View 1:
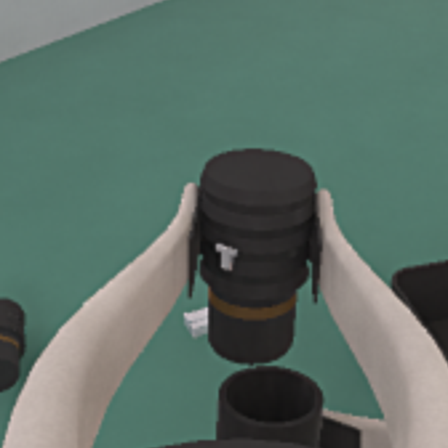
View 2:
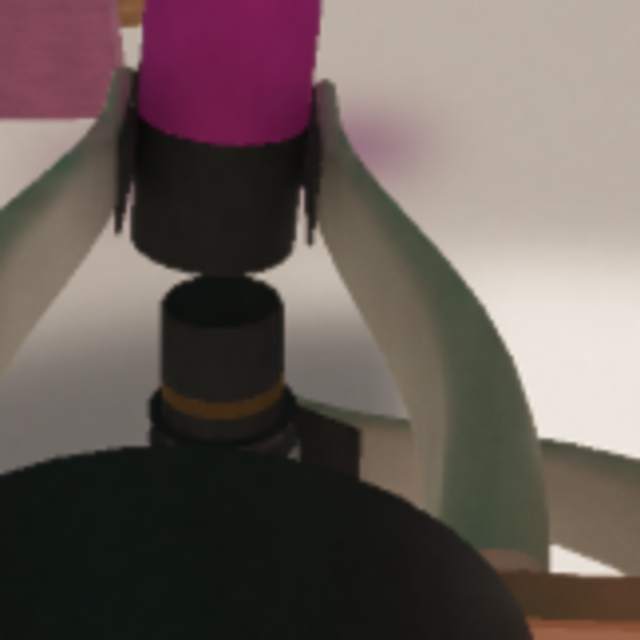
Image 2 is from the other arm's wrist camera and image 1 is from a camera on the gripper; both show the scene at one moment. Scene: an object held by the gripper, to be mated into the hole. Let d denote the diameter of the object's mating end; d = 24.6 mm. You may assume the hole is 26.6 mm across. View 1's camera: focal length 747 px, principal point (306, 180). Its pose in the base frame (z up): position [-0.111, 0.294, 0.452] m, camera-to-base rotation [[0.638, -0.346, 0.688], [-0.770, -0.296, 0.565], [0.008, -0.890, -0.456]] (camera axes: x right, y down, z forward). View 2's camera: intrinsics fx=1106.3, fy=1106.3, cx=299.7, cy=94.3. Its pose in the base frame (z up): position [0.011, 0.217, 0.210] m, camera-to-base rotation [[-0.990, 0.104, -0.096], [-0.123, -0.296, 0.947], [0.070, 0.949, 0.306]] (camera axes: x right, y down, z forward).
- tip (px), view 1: (250, 339)
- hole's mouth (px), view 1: (271, 394)
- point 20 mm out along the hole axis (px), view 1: (276, 334)
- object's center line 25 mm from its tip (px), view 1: (254, 264)
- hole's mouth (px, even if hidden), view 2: (212, 236)
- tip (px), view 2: (221, 299)
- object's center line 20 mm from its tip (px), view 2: (222, 389)
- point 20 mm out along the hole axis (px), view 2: (204, 330)
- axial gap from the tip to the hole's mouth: 16.9 mm
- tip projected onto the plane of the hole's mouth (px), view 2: (229, 222)
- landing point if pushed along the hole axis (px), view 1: (247, 389)

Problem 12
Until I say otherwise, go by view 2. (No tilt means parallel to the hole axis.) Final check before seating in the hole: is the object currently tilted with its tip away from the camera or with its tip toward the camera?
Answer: It is tilted with its tip 2.4° away from the camera.

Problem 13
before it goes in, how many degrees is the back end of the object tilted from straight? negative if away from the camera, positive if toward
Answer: +2.4°

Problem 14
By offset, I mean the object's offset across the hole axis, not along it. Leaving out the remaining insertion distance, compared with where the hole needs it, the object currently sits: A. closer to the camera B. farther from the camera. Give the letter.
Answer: B

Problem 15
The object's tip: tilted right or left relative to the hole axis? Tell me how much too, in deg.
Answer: 5.2 deg left
